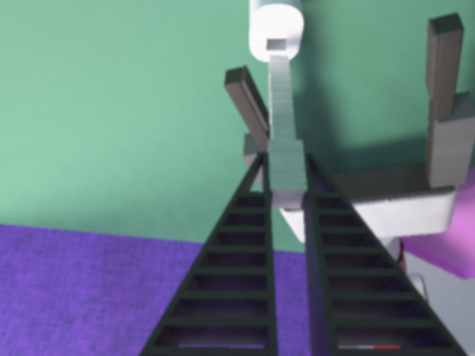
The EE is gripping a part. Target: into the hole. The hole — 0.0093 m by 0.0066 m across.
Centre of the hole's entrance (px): (276, 44)
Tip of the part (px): (278, 59)
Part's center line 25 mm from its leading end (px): (280, 101)
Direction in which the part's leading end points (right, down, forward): [0.00, -0.83, 0.56]
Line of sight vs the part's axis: 38.2°
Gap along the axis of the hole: 8 mm
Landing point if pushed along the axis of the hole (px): (277, 48)
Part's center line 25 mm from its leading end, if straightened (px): (280, 101)
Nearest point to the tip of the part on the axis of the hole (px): (277, 55)
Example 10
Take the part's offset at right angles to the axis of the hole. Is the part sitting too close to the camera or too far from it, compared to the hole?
Too far
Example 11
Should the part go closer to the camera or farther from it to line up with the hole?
Closer
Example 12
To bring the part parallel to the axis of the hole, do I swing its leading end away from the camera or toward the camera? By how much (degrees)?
0.3° toward
